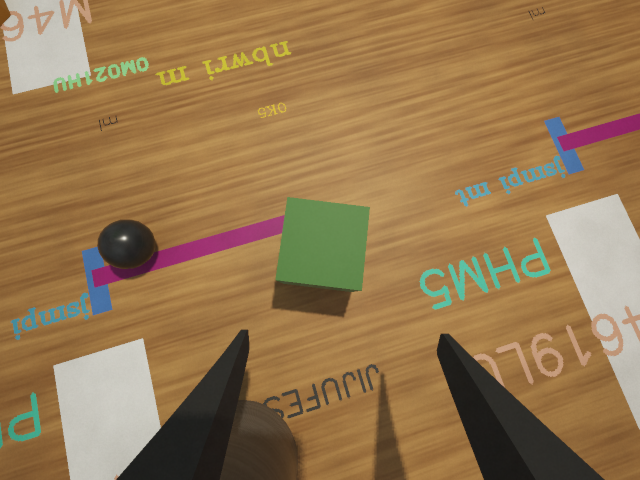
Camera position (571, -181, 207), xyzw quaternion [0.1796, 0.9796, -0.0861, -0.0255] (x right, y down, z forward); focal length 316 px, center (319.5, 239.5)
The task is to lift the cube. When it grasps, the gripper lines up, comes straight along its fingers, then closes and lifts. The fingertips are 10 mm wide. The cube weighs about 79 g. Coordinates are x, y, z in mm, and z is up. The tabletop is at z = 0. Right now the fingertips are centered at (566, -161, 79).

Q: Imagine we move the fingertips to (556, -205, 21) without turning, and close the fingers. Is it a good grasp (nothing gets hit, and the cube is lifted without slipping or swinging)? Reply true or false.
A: true

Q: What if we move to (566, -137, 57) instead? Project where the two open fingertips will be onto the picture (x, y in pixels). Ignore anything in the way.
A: (276, 384) and (441, 387)

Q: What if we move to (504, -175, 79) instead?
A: (381, 249) and (559, 254)

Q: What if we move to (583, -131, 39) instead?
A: (253, 401) and (402, 403)

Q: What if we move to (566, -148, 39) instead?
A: (273, 353) and (418, 356)
